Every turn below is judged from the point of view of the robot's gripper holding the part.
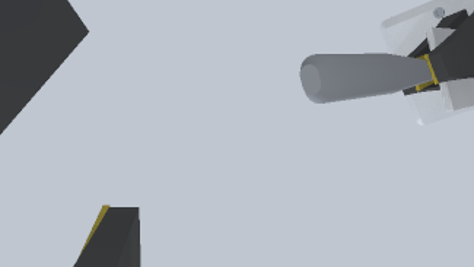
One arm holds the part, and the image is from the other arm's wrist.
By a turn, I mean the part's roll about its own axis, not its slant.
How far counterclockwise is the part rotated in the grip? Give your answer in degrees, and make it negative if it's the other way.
5

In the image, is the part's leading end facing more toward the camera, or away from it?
toward

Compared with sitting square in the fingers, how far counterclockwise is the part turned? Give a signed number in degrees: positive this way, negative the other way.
5
